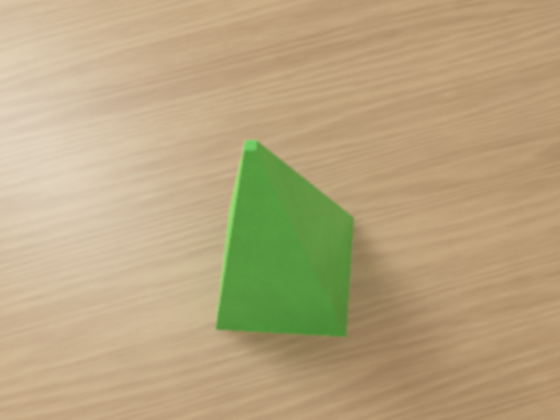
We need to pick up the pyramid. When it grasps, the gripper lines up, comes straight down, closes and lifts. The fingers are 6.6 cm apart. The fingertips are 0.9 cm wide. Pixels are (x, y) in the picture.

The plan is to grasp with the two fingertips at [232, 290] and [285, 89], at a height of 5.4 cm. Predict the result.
It's held firmly, and lifts cleanly.
